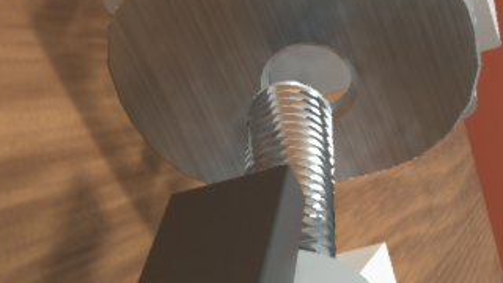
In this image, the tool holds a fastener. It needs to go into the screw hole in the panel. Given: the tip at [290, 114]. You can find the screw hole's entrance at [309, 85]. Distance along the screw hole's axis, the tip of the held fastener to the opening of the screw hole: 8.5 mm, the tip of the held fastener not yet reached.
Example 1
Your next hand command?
Swing the fastener's rear end 3° to the left, pivoting on its tip. Shift the fastener 2.0 mm to the right and 1.0 mm further from the camera. Then slide it straight in.
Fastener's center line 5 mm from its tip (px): [289, 138]
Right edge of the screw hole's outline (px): [351, 90]
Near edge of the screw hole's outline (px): [314, 49]
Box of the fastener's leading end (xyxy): [249, 79, 330, 147]
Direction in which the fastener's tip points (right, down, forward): [-0.08, -0.60, 0.79]
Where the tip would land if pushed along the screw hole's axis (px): [294, 76]
